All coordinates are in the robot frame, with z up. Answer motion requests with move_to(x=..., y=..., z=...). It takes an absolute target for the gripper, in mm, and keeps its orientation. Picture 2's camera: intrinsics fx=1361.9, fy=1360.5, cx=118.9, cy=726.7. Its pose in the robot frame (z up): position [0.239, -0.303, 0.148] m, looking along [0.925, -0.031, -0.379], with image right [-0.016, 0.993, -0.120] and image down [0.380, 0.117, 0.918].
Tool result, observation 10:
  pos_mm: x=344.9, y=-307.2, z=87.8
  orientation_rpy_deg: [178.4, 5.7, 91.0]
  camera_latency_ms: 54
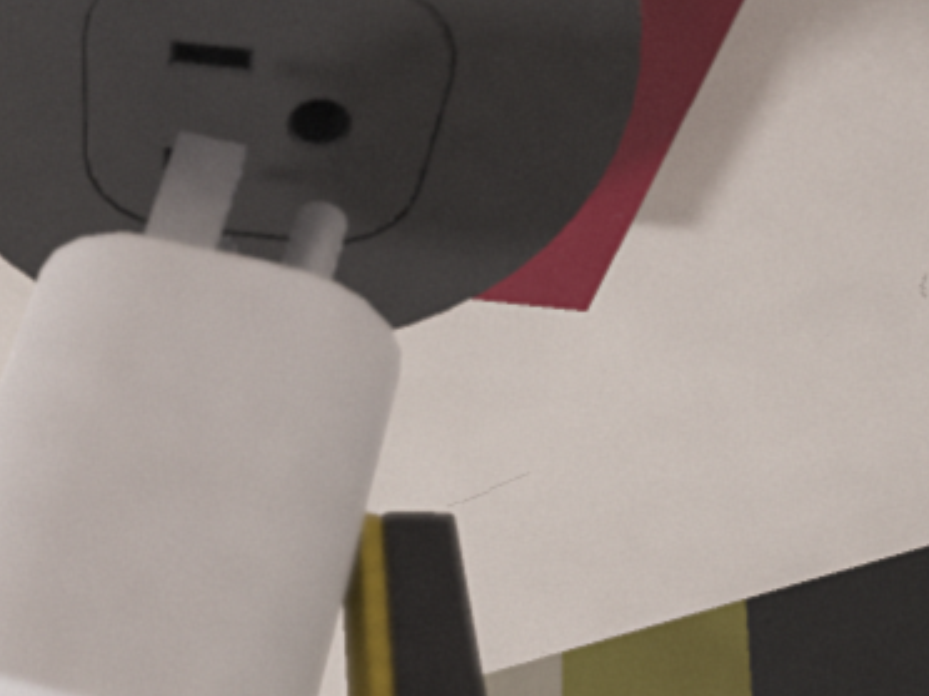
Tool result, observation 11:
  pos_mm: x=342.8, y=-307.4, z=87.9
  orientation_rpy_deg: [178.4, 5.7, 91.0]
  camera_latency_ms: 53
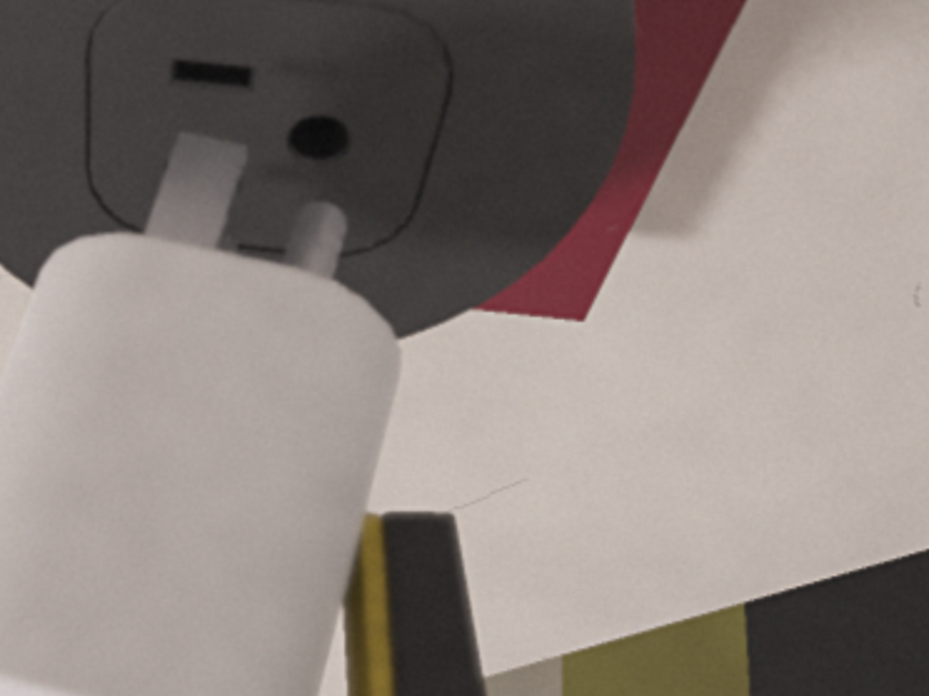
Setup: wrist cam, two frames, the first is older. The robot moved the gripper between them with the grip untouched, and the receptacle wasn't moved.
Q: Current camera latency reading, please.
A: 53 ms

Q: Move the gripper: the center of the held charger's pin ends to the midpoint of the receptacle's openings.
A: move_to(x=344.0, y=-308.4, z=78.2)

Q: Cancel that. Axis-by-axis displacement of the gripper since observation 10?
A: x=-2.1, y=-0.2, z=0.1
